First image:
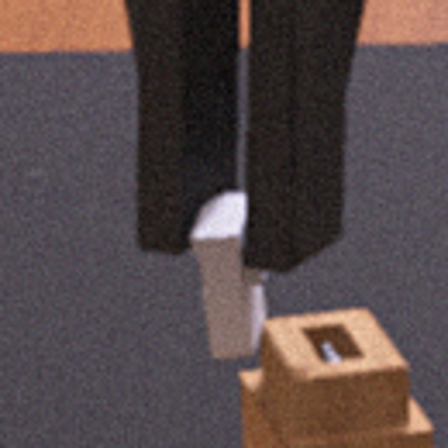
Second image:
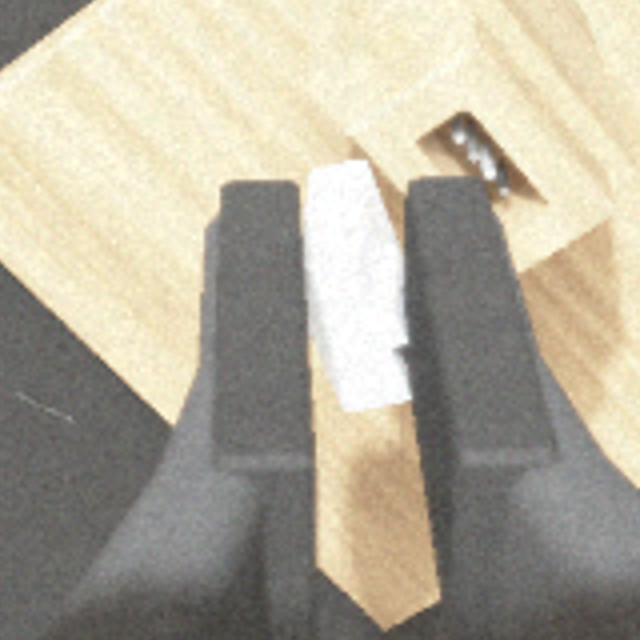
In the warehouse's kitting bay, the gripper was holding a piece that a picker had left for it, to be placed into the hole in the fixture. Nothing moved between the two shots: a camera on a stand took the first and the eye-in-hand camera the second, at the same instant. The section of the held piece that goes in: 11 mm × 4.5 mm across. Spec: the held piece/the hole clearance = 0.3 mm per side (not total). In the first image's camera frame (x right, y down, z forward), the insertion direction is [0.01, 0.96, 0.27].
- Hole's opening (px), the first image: [332, 342]
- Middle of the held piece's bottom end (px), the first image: [239, 339]
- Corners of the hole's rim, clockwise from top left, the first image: [298, 327], [343, 322], [367, 358], [321, 363]
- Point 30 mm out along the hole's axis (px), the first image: [324, 80]
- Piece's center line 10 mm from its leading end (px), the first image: [228, 254]
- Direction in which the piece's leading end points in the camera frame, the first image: [0.09, 0.95, 0.30]
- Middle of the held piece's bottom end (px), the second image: [359, 219]
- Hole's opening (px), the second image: [484, 175]
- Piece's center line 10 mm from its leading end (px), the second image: [353, 300]
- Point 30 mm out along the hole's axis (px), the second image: [527, 431]
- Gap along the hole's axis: 0.6 mm
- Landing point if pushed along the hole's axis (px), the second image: [359, 215]
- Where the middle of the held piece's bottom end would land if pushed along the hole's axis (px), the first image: [239, 343]
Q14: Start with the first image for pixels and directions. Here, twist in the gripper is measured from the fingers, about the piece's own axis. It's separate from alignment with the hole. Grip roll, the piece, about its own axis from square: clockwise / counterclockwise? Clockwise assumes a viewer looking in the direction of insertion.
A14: Counterclockwise
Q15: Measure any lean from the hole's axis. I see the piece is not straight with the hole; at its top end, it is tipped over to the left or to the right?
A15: It is tipped to the left.
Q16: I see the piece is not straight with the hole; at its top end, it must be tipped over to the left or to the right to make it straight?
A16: It must be tipped to the right.
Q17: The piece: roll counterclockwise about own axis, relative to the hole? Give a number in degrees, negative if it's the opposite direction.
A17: -19
